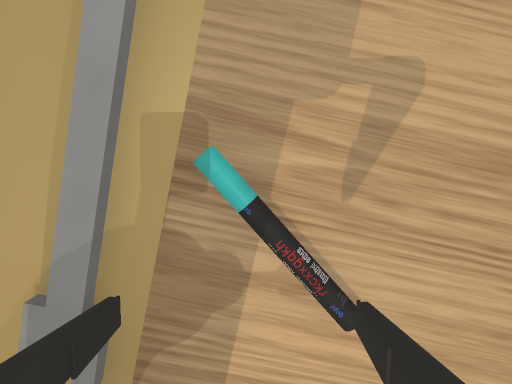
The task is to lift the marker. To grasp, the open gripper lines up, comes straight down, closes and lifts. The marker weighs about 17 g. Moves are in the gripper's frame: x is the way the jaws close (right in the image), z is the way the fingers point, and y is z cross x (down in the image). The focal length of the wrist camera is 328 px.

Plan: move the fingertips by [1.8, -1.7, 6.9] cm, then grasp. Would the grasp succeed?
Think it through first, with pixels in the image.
Open fingertips: [196, 234] and [354, 236]
Their height above the table: 0.6 cm
Way in: clear.
The fingers overlap it by 1.1 cm from their tips.
Width at the pads: 3.2 cm
Once gripped, the pads press on it head-on.
Weight: about 17 g
Center of mass: [279, 239], 0.3 cm horizontally from the middle of where it's gripped
The pads can hold that.
Answer: Yes

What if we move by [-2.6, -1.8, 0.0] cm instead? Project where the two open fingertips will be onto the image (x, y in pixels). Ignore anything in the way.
[58, 268] and [294, 273]

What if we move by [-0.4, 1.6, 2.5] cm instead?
[136, 317] and [332, 321]

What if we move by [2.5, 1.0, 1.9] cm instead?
[188, 313] and [395, 317]
